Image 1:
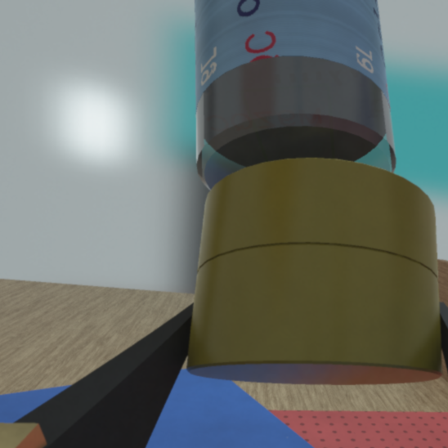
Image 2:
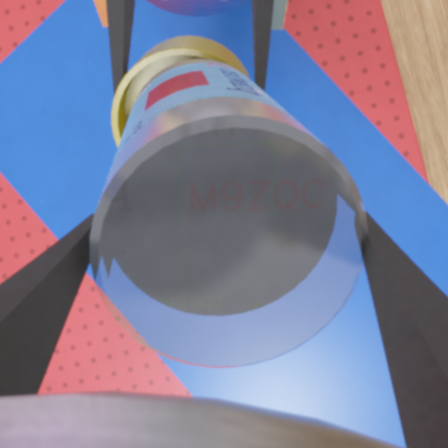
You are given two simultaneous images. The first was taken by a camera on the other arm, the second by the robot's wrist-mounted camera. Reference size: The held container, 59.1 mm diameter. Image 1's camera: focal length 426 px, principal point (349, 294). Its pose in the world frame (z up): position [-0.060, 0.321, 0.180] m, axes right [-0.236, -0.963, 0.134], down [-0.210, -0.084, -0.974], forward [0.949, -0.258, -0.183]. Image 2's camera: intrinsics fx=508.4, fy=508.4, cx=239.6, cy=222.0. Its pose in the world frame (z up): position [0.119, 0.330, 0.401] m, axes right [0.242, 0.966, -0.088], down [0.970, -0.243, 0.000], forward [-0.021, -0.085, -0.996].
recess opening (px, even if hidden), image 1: (322, 221)
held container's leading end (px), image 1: (299, 180)
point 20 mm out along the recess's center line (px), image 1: (324, 162)
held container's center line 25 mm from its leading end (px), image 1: (295, 108)
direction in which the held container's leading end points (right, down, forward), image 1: [0.09, 0.97, -0.21]
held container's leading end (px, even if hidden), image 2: (200, 131)
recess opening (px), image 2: (185, 125)
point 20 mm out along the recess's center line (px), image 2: (182, 138)
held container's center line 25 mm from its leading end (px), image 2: (204, 146)
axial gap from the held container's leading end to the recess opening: 12.9 mm
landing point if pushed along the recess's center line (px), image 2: (201, 123)
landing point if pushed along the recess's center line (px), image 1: (297, 219)
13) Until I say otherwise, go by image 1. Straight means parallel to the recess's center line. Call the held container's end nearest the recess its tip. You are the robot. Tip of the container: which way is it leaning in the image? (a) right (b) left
a
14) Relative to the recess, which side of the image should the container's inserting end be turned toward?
Left
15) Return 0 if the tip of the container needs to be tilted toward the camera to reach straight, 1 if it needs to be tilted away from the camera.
0
